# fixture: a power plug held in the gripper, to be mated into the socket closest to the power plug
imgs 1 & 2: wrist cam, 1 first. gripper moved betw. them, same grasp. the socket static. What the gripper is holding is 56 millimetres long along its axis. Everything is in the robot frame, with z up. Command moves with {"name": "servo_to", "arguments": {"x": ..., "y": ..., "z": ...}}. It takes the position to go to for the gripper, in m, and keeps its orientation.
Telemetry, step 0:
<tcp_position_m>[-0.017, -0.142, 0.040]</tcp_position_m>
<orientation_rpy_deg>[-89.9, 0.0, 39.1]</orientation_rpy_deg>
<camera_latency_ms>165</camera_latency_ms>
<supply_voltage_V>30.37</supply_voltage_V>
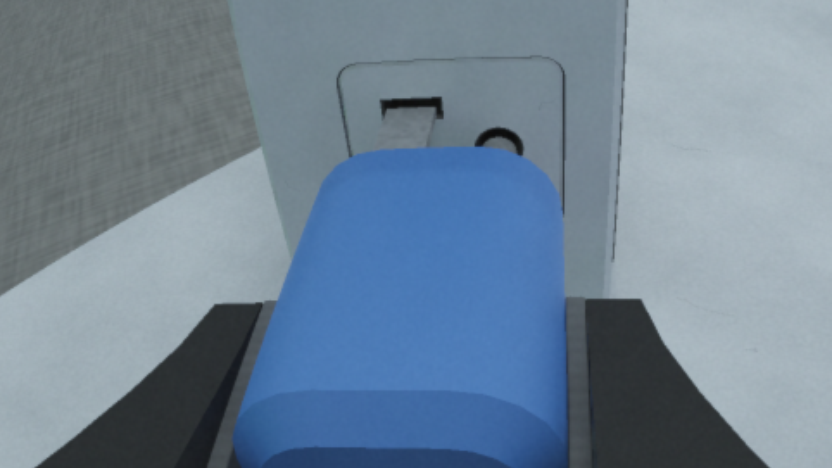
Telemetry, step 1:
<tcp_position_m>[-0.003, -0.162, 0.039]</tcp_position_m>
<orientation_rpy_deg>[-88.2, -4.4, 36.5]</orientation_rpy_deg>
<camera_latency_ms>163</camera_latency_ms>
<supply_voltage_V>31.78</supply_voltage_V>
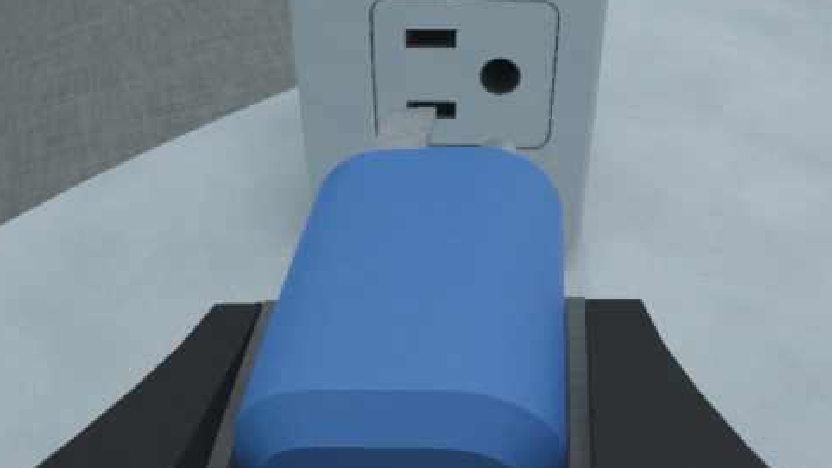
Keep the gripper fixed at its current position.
{"name": "servo_to", "arguments": {"x": -0.003, "y": -0.162, "z": 0.039}}
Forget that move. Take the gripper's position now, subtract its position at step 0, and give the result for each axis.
[0.014, -0.020, -0.001]
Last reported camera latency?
163 ms
